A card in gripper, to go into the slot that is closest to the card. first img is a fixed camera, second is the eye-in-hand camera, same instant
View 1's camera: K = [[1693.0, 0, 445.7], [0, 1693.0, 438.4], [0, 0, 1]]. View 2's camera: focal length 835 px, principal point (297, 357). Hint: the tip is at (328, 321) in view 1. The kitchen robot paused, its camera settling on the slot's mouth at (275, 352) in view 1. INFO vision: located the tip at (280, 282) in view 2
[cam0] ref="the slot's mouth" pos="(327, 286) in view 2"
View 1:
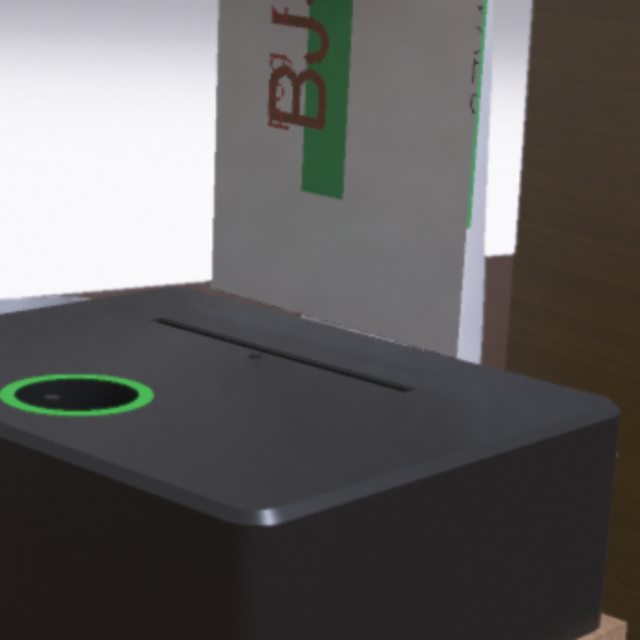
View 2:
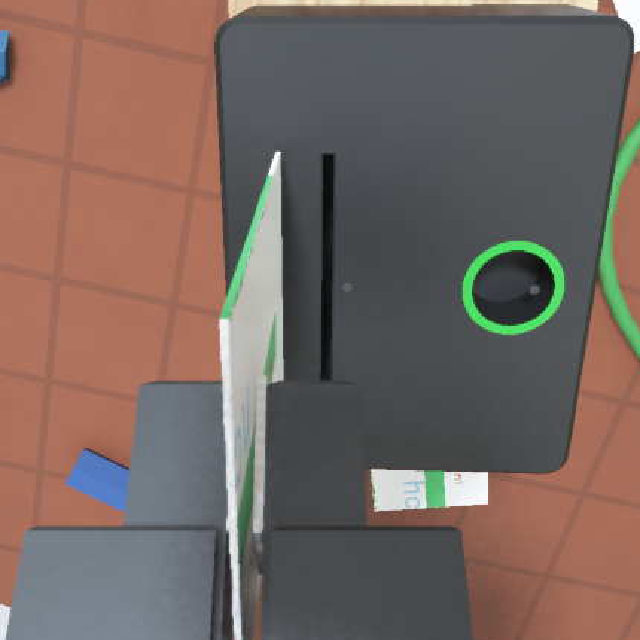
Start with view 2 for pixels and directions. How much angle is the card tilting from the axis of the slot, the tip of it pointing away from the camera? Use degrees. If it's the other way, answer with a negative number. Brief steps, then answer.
Tip at (280, 282)
50 mm back along its center line: (259, 393)
If it were straight, that would be at (256, 399)
The difference has a component of 6.1 px toward the camera
At about 5.68 px/mm, that's 6.1 / 5.68 = 1.1 mm
Its rear end leans asin(1.1 / 50) = 1° that way, so its tip points away from the camera
Answer: 1
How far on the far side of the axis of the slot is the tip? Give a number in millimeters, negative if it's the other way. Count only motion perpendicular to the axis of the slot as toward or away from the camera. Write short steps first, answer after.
View 2: tip at (280, 282), slot at (327, 286)
View 1: tip at (328, 321), slot at (275, 352)
Let g be the gap along the axis, d the offset away from view 2's camera, and s the offset to the right in view 2
s ≈ -9.9 mm
In view 2 it looks -0.1 mm out along the axis: 0.36 g + 0.93 d + 0.07 s = -0.1
In view 1 it looks 5.2 mm out along the axis: 0.97 g + 0.19 d - 0.15 s = 5.2
Solving: g = 4.0 mm, d = -0.9 mm
Answer: -0.9
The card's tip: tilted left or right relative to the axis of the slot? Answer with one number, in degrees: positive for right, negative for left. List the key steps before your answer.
Tip at (280, 282)
50 mm back along its center line: (259, 393)
If it were straight, that would be at (256, 399)
The difference has a component of 2.5 px right
At about 6.5 px/mm, that's 2.5 / 6.5 = 0.4 mm
Its rear end leans asin(0.4 / 50) = 0° that way
Answer: 0
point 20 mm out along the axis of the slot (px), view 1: (279, 226)
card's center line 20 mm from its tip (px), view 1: (334, 197)
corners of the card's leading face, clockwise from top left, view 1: (216, 290), (220, 289), (453, 356), (449, 357)
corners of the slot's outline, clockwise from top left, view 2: (322, 156), (334, 156), (330, 399), (320, 399)
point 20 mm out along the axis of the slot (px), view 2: (324, 323)
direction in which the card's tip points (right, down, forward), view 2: [0.04, -0.42, 0.91]
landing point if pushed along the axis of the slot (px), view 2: (281, 276)
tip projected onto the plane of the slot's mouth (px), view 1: (327, 346)
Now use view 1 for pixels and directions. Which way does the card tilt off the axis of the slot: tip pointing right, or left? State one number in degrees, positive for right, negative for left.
0
